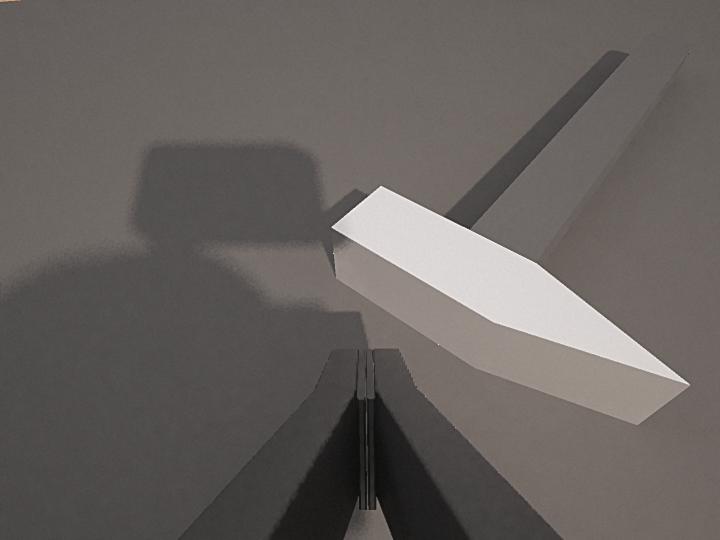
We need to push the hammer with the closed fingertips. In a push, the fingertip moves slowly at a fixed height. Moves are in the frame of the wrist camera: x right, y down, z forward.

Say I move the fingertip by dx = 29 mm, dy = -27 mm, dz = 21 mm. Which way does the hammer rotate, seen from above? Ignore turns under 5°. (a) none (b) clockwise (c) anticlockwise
a
